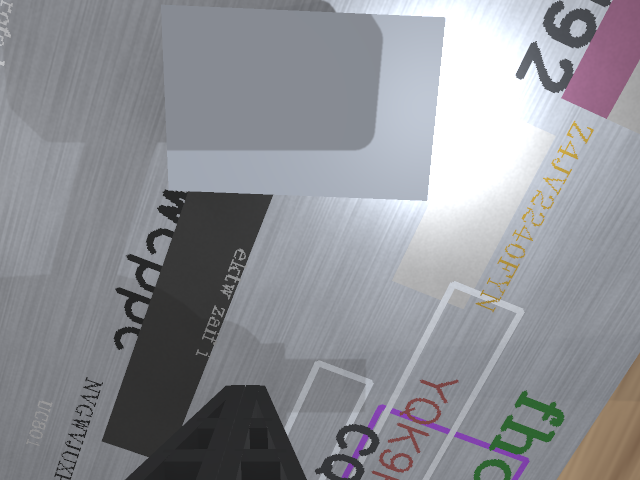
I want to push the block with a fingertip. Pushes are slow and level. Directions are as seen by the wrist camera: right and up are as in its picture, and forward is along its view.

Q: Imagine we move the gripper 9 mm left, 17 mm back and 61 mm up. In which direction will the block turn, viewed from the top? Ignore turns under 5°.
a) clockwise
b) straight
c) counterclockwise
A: a
